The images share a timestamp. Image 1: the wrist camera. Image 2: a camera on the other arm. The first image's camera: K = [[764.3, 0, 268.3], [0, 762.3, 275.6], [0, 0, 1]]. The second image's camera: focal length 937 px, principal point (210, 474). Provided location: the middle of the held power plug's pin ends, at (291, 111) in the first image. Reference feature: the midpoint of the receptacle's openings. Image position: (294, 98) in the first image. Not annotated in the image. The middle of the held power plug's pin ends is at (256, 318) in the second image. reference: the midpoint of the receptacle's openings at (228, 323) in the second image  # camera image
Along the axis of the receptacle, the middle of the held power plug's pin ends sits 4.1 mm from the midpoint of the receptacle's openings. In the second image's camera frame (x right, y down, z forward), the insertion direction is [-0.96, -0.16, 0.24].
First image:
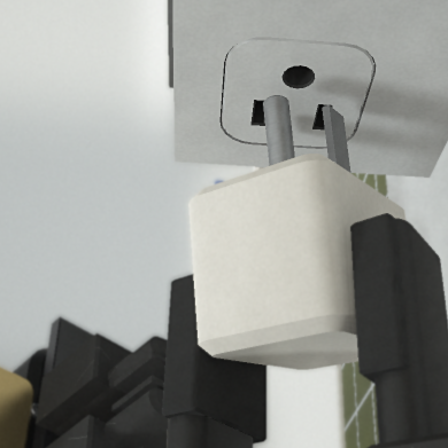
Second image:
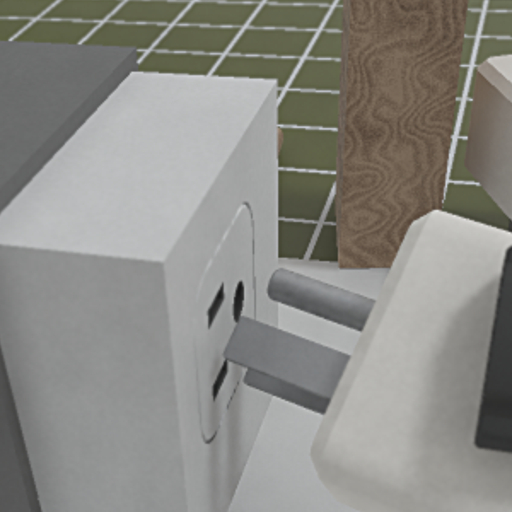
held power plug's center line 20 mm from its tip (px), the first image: (302, 208)
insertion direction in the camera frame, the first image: [0.00, -0.88, 0.47]
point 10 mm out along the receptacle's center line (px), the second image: (295, 331)
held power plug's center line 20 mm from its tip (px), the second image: (384, 366)
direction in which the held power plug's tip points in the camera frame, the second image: [-0.87, -0.38, 0.30]
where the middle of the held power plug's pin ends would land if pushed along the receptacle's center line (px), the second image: (229, 315)
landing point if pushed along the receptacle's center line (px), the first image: (291, 95)
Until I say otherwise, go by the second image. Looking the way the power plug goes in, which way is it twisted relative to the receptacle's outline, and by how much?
Counterclockwise, 38°
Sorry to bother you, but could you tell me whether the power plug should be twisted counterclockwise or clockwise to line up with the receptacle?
Clockwise
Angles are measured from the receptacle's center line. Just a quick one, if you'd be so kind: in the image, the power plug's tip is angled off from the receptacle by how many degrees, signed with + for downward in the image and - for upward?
-13°
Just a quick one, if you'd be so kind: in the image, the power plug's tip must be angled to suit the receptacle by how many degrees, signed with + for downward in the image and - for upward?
+13°
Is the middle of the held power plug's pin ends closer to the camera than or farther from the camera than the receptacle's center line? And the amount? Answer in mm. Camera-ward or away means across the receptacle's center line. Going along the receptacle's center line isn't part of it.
0.2 mm farther
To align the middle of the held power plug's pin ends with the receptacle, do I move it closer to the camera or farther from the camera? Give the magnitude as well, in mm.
0.2 mm closer
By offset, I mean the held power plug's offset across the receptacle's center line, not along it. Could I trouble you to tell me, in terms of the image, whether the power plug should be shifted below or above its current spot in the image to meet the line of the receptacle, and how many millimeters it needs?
Below, 1.1 mm
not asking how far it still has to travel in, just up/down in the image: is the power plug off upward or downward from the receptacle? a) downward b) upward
b
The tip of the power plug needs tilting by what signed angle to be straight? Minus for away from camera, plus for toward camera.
+6°
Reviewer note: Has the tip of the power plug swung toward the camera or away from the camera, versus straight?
The tip has swung 6° away from the camera.
